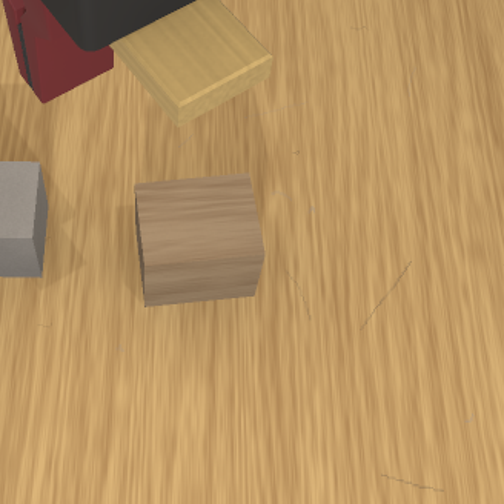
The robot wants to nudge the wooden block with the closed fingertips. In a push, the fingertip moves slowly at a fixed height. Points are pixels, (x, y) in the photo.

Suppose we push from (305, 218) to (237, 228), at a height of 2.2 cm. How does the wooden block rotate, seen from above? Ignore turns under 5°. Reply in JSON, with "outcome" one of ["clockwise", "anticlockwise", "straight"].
{"outcome": "straight"}

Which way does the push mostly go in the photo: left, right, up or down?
left
